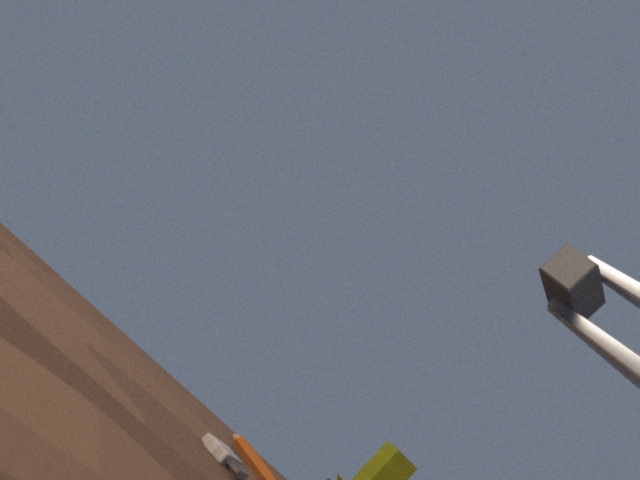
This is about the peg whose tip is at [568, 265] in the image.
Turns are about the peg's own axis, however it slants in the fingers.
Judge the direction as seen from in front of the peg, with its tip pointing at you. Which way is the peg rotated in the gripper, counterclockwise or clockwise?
Clockwise

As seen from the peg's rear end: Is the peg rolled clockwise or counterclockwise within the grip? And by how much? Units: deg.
Counterclockwise, 7°

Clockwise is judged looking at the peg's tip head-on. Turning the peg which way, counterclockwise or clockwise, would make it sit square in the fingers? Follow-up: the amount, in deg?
Counterclockwise, 7°

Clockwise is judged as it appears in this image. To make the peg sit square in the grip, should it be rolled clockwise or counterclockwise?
Counterclockwise
